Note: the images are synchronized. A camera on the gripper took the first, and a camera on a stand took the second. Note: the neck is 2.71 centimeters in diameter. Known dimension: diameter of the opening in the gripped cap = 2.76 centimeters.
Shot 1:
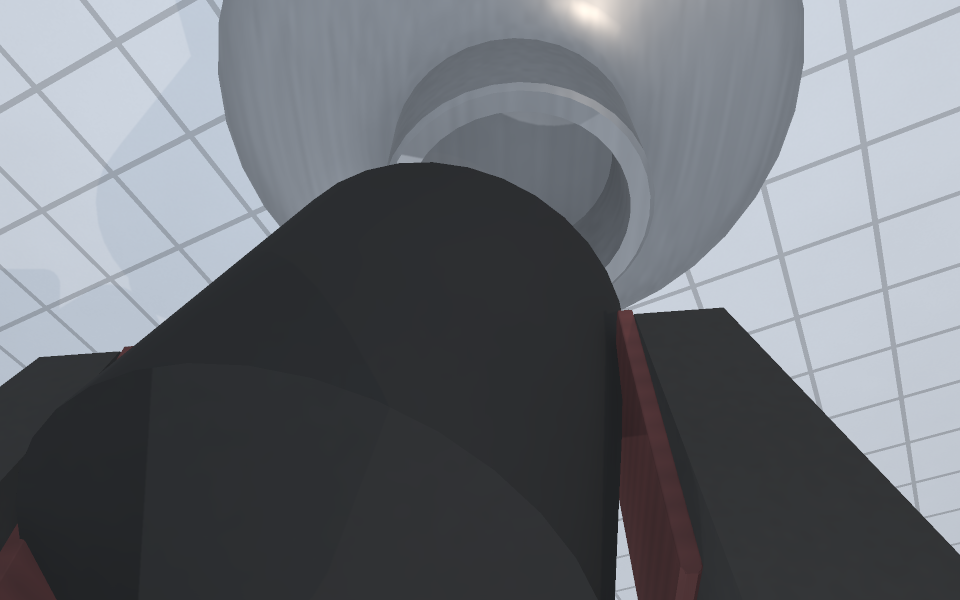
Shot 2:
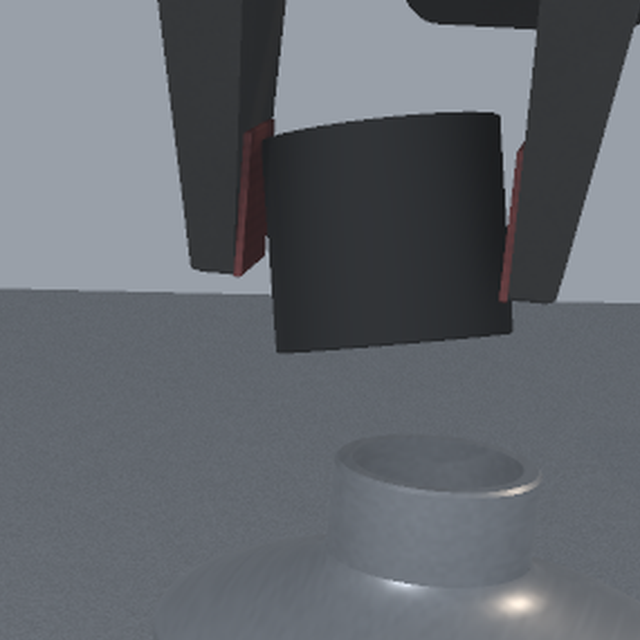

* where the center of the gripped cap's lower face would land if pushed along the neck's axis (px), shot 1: (447, 236)
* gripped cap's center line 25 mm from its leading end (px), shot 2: (380, 148)
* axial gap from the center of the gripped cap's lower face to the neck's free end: 16 mm
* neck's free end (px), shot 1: (517, 218)
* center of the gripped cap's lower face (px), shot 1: (440, 338)

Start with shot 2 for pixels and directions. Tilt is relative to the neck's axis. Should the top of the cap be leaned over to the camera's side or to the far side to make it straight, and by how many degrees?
To the camera's side, 12 degrees.
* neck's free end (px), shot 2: (437, 462)
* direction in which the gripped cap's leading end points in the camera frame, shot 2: [0.09, 0.99, 0.10]
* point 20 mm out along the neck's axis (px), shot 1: (528, 356)
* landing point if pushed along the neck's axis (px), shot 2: (381, 458)
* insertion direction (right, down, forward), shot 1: [0.00, -0.62, 0.79]
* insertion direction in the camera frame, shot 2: [-0.03, 0.94, 0.33]
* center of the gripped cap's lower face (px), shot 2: (393, 343)
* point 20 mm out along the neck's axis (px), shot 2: (454, 313)

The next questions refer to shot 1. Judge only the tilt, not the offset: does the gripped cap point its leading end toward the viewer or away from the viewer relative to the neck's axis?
away

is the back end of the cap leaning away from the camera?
no

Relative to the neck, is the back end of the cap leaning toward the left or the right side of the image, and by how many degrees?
Toward the left side, 12 degrees

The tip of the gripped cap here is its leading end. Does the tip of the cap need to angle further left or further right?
Further left
